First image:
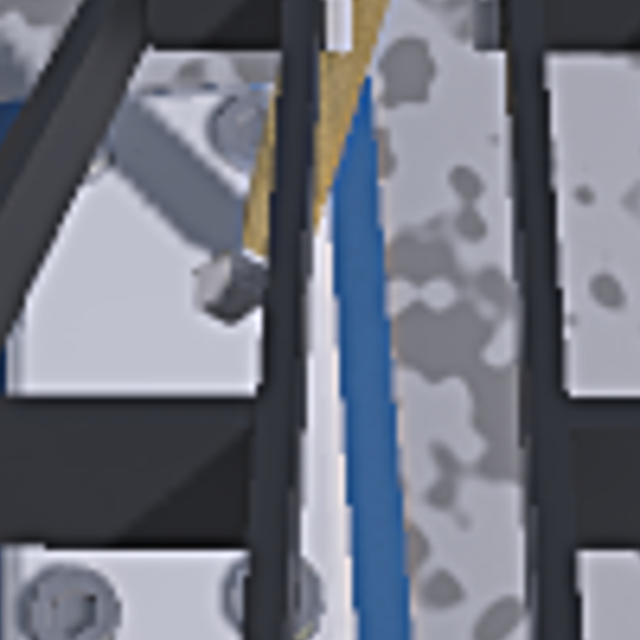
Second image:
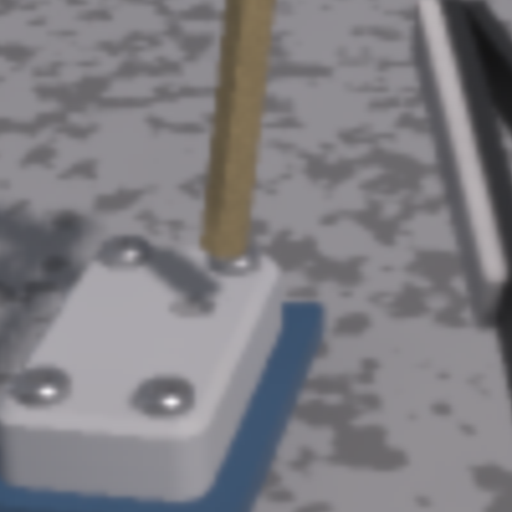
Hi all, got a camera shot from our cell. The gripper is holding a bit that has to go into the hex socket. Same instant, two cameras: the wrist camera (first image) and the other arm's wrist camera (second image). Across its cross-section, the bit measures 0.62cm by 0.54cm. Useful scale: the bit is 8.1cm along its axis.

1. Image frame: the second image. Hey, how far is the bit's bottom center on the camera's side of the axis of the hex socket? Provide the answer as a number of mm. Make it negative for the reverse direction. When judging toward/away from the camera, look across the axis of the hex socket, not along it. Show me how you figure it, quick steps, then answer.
The second image: bottom at (223, 249), hex socket at (192, 306)
The first image: bottom at (276, 230), hex socket at (229, 286)
Let g be the gap along the axis, d the offset away from the second image's camera, and s the offset to the right in the second image
s ≈ 4.2 mm
In the second image it looks 7.0 mm out along the axis: 0.89 g + 0.45 d = 7.0
In the first image it looks 3.6 mm out along the axis: 0.39 g + 0.91 d + 0.14 s = 3.6
Solving: g = 7.9 mm, d = -0.1 mm
Answer: +0.1
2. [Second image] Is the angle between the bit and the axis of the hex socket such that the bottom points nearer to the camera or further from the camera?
further
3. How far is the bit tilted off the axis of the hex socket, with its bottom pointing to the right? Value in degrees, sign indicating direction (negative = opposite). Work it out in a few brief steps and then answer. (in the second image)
Bottom at (223, 249)
30 mm back along its center line: (247, 31)
If it were straight, that would be at (213, 24)
The difference has a component of 33.1 px to the right
At about 8.31 px/mm, that's 33.1 / 8.31 = 4.0 mm
Its top leans asin(4.0 / 30) = 8° that way, so its bottom points to the left
Answer: -8
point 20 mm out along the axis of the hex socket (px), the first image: (215, 178)
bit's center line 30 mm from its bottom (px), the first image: (324, 62)
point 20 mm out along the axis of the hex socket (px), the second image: (185, 162)
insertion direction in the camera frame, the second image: [0.07, 0.95, 0.30]
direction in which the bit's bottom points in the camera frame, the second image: [-0.05, 0.92, 0.38]
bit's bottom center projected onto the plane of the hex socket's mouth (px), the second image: (225, 305)
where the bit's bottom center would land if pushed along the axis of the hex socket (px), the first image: (280, 271)
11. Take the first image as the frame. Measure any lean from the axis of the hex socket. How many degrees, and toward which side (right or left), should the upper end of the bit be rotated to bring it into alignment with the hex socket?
8° to the left
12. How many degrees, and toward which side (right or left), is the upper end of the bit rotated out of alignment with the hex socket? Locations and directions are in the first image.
8° to the right
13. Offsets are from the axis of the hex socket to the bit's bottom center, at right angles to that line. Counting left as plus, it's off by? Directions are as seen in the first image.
-4.1 mm
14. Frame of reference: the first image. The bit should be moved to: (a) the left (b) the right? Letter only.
a
